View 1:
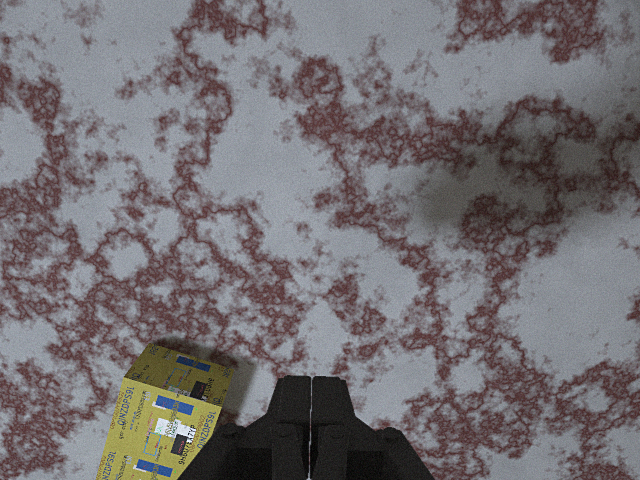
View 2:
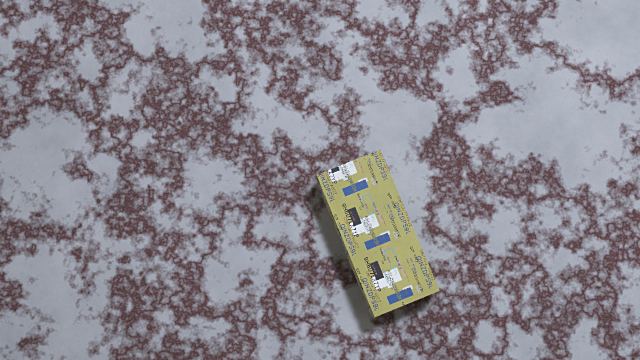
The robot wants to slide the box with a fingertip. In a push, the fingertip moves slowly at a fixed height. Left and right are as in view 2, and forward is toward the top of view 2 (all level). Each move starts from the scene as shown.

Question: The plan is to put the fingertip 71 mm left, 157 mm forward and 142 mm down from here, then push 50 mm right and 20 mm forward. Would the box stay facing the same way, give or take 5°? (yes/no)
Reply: yes

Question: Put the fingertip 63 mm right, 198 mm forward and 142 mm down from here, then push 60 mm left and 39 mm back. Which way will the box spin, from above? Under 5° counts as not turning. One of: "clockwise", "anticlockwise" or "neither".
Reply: clockwise

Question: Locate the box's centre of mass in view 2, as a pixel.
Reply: (376, 234)

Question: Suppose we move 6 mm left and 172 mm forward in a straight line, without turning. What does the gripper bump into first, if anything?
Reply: Nothing

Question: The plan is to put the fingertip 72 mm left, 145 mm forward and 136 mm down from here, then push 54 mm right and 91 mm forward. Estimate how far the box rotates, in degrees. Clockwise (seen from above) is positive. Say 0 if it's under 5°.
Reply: 39

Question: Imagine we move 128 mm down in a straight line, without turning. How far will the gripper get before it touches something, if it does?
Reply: All the way

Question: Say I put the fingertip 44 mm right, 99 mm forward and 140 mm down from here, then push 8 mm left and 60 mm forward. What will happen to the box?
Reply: It slides, and turns counterclockwise by about 20° (seen from above).

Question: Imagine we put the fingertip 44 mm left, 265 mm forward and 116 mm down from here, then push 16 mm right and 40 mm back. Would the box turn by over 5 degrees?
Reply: No

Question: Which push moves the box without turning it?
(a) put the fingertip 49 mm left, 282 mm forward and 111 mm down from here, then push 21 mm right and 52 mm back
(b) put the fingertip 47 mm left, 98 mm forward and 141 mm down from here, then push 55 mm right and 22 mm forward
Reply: (a)
